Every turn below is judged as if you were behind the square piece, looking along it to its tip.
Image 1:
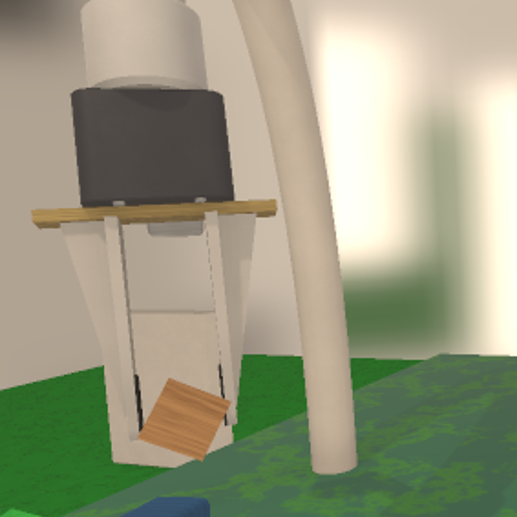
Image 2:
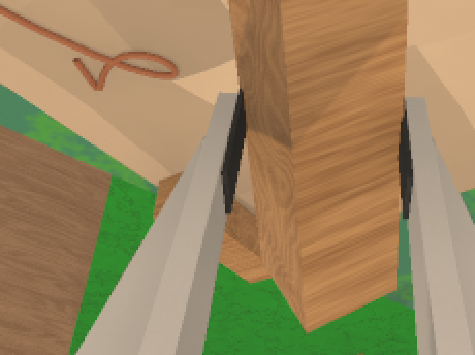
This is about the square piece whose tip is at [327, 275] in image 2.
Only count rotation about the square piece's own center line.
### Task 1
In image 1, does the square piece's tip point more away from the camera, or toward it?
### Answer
Toward

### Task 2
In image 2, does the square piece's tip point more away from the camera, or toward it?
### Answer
Away

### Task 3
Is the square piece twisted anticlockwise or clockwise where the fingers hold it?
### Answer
Anticlockwise
